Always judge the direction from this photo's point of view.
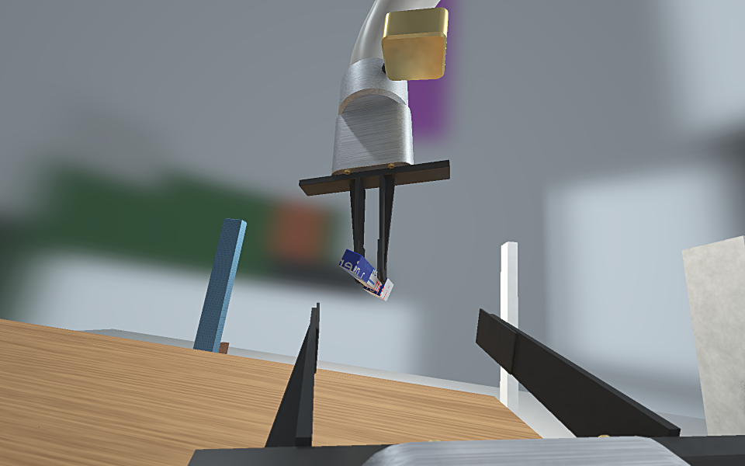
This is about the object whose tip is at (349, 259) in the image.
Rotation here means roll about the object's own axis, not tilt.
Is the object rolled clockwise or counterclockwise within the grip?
Clockwise
